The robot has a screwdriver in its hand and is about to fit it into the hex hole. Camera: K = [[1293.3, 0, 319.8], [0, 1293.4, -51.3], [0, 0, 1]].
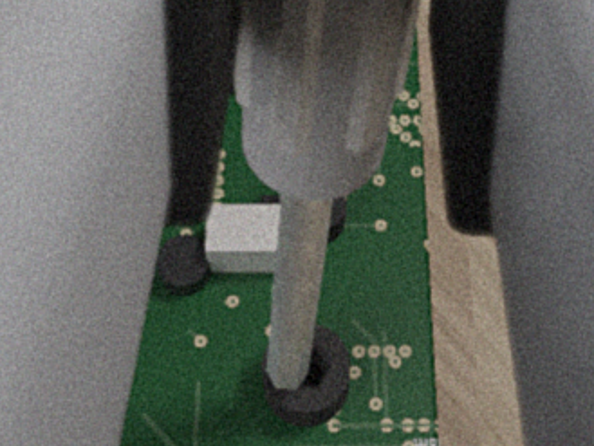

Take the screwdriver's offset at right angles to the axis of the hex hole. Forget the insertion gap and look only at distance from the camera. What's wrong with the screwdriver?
Too close to the camera.
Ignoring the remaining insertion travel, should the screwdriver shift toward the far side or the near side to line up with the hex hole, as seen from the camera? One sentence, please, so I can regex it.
It should shift toward the far side.
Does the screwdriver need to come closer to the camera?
No.
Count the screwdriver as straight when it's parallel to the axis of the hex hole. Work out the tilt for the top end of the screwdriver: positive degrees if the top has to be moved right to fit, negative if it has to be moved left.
-3.5°
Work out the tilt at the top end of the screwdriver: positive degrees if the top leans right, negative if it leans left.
+3.5°
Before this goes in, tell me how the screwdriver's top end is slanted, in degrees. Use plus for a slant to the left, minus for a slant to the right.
-3.5°
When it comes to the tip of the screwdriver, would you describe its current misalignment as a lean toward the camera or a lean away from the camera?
Toward
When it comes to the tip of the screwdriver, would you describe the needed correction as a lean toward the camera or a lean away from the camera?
Away
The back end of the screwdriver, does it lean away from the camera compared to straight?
Yes
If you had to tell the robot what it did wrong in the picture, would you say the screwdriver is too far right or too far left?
I'd say it's too far left.
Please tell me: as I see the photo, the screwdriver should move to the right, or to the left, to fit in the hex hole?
To the right
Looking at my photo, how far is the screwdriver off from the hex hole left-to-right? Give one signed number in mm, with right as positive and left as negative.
-2.1 mm
